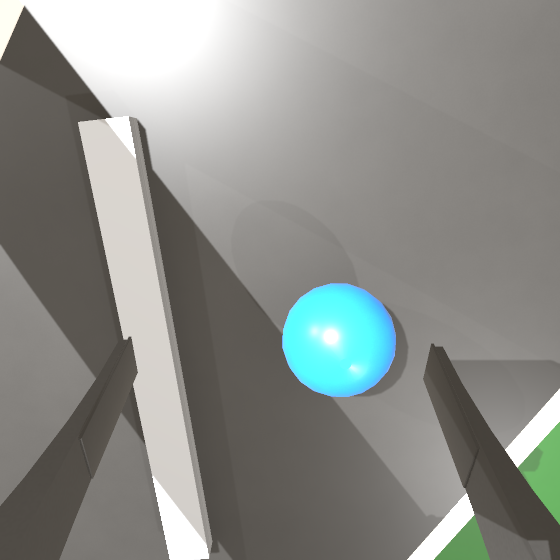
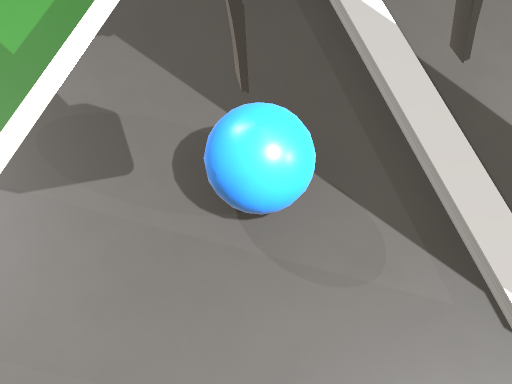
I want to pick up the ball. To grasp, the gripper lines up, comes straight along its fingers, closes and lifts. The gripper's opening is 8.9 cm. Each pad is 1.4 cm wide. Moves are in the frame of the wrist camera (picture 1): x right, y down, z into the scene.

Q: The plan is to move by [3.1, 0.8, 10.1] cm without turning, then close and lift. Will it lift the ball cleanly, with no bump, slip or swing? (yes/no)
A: yes

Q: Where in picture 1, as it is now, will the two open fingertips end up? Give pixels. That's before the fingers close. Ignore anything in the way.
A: [255, 337] and [424, 341]
